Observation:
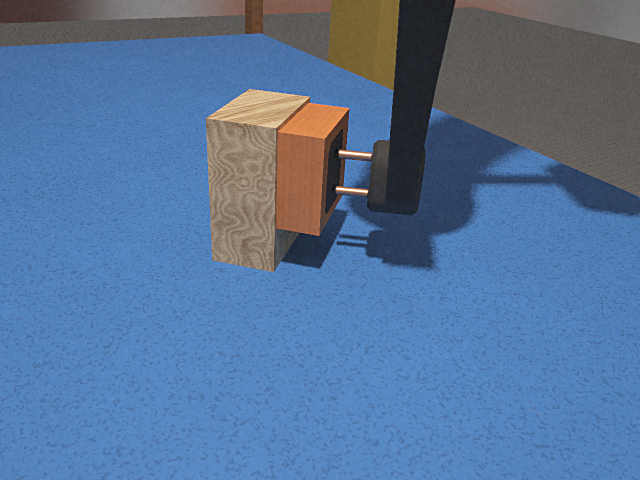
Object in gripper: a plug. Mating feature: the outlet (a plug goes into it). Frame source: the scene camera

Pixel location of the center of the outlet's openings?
[334, 171]
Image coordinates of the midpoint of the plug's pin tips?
[337, 172]
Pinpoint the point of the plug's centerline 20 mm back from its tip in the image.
[377, 176]
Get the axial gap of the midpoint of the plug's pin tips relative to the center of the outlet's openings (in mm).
1
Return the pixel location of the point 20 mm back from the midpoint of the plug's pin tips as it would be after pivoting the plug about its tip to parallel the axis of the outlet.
[377, 178]
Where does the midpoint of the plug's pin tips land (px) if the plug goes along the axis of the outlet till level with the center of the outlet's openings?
[334, 171]
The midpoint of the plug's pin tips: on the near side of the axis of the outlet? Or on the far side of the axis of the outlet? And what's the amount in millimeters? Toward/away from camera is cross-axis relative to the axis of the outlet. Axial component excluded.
Unclear from this view: somewhere between 7 mm to the near side and 4 mm to the far side. A closer look or another angle would help.
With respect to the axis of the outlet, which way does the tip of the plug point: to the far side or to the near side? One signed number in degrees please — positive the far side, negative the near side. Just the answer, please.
-7.5
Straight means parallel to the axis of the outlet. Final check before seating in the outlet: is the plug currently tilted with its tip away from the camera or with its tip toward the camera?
It is tilted with its tip 7.5° toward the camera.
